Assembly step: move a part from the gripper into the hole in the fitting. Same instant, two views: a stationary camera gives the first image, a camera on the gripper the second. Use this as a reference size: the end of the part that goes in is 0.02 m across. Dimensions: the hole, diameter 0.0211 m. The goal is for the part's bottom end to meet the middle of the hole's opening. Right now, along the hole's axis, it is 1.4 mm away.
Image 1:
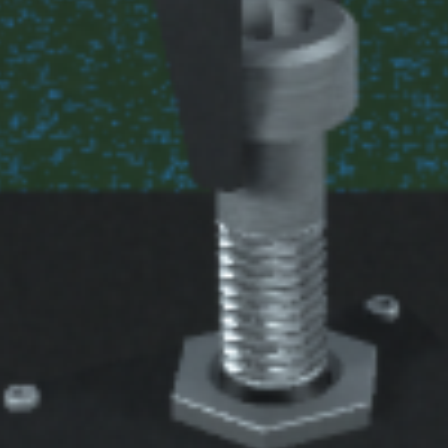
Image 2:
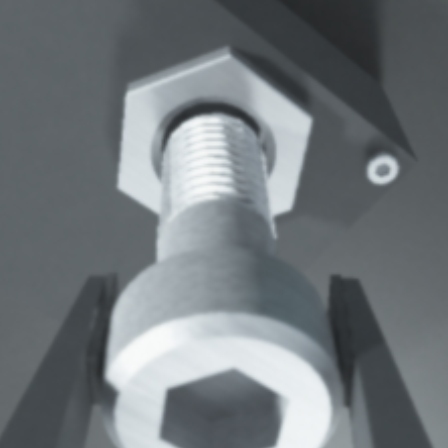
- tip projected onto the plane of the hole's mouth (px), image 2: (214, 154)
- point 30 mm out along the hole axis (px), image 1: (271, 228)
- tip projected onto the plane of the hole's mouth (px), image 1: (274, 370)
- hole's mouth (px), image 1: (274, 370)
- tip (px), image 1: (274, 363)
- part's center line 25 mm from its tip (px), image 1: (272, 245)
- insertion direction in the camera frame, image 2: [-0.05, -0.56, 0.83]
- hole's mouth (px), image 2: (213, 154)
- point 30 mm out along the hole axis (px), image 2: (216, 238)
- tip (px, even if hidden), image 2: (214, 157)
